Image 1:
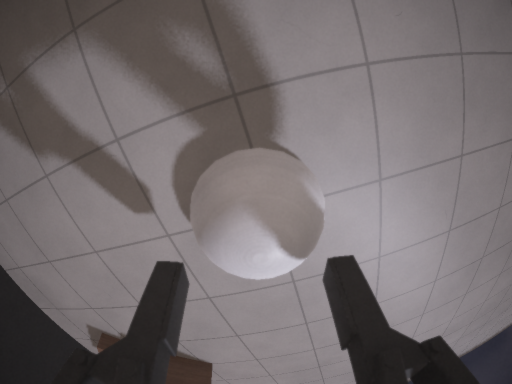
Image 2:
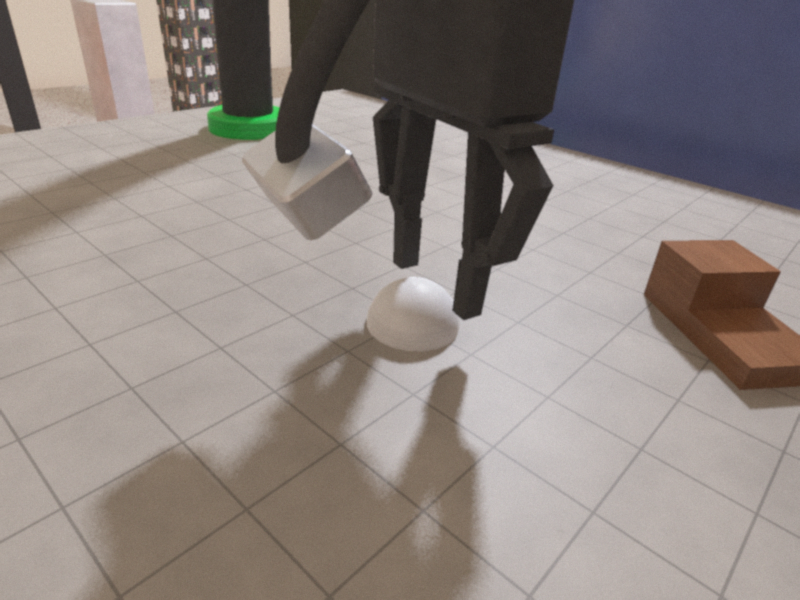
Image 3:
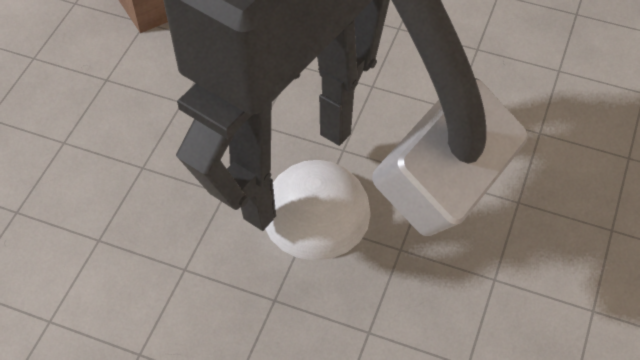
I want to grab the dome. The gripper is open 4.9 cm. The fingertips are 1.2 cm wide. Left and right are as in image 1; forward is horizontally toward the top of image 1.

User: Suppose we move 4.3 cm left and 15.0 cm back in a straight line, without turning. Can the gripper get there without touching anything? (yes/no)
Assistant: no
